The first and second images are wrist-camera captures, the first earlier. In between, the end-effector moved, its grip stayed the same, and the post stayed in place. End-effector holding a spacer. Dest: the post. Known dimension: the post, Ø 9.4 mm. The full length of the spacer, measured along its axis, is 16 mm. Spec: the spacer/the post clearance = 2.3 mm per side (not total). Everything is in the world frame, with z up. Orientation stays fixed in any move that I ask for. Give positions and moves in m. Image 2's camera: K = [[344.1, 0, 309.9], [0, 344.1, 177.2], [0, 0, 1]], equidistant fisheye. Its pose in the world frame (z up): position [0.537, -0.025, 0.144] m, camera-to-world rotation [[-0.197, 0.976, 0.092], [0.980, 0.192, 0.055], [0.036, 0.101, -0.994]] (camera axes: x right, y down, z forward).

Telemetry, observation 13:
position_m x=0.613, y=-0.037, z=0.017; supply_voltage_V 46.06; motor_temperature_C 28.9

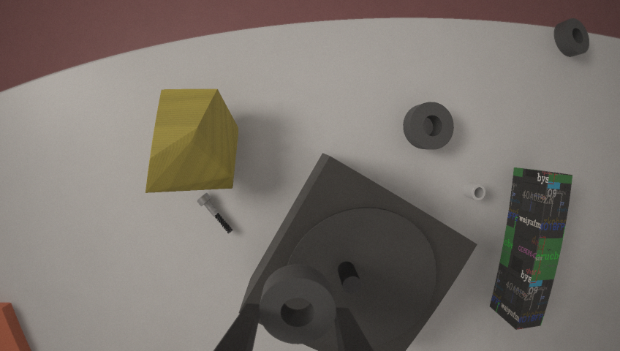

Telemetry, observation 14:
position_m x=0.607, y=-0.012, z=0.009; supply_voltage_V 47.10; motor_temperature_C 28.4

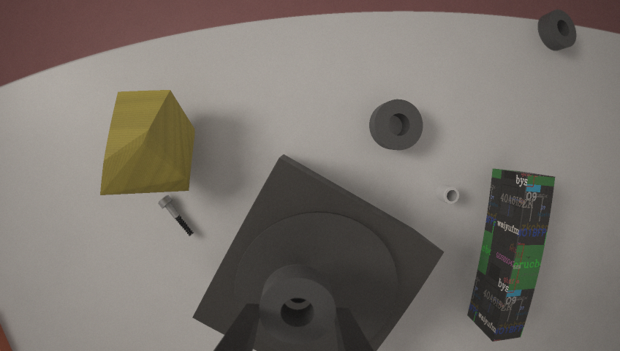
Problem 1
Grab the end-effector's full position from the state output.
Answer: x=0.607, y=-0.012, z=0.009
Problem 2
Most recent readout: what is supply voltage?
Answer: 47.10 V
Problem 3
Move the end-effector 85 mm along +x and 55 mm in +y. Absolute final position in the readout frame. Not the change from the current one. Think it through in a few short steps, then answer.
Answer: Now at x=0.607, y=-0.012, z=0.009
Move by x=0.085, y=0.055, z=0.000
x: 0.607 + 0.085 = 0.692
y: -0.012 + 0.055 = 0.043
z: 0.009 + 0.000 = 0.009
Answer: x=0.692, y=0.043, z=0.009
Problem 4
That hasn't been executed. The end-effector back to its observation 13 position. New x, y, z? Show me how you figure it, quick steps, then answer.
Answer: Now at x=0.607, y=-0.012, z=0.009
Move by x=0.006, y=-0.025, z=0.008
x: 0.607 + 0.006 = 0.613
y: -0.012 - 0.025 = -0.037
z: 0.009 + 0.008 = 0.017
Answer: x=0.613, y=-0.037, z=0.017
